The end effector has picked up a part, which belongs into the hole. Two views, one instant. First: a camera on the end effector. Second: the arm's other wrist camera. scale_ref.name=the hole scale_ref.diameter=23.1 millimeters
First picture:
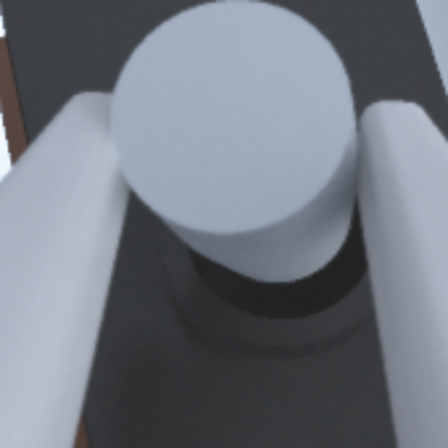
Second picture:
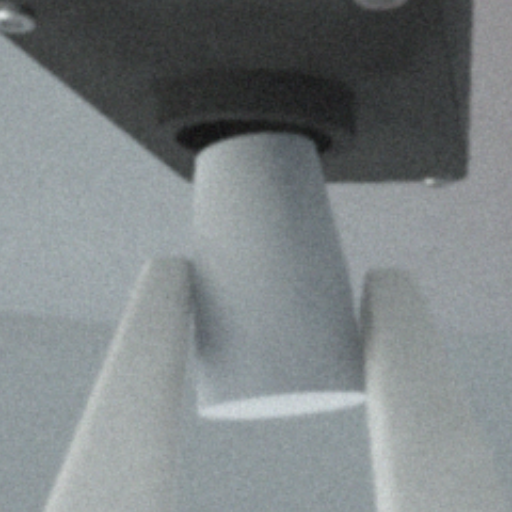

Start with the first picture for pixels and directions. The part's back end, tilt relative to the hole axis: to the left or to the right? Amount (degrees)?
Left, 8°

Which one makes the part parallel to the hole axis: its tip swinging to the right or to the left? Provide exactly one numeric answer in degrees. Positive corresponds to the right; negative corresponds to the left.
-8

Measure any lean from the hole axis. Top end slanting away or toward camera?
toward

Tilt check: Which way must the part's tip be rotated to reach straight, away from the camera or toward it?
The tip must be rotated 7° toward the camera.

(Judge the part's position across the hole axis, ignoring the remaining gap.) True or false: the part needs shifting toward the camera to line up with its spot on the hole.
True

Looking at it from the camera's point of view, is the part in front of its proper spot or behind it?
behind

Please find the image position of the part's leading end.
(278, 210)

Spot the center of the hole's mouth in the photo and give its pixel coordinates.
(281, 226)

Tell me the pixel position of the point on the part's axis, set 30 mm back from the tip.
(240, 134)

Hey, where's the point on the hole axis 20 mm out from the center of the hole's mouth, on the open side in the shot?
(287, 161)

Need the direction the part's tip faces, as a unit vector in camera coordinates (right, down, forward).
[0.15, 0.29, 0.95]

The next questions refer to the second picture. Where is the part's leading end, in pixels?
(255, 156)

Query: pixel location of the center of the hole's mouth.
(253, 141)

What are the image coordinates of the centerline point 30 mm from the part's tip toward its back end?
(278, 357)

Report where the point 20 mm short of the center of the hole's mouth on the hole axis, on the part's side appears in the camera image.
(245, 277)

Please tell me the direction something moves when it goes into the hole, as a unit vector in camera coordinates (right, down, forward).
[0.07, -0.99, 0.12]

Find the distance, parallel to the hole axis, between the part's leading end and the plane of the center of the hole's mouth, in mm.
2 mm

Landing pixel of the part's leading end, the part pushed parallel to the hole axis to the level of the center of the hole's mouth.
(256, 144)

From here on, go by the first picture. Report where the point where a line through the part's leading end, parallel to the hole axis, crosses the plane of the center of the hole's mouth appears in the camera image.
(277, 215)
